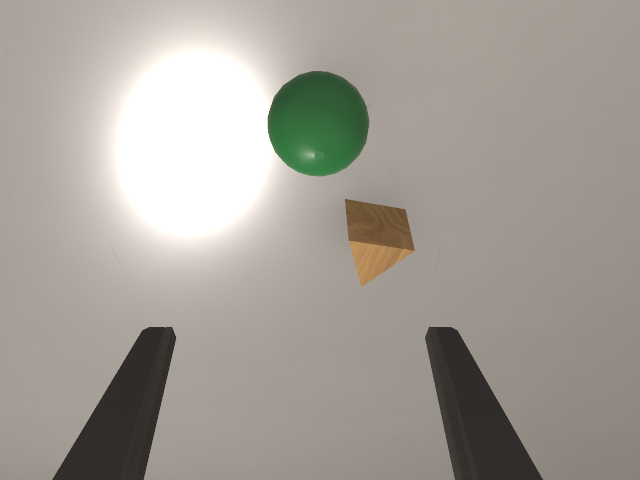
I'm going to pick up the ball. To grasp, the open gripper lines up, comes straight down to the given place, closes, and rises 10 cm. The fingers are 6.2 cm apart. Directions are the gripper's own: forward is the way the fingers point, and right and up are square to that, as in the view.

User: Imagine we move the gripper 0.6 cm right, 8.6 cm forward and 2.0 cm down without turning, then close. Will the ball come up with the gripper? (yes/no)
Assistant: no
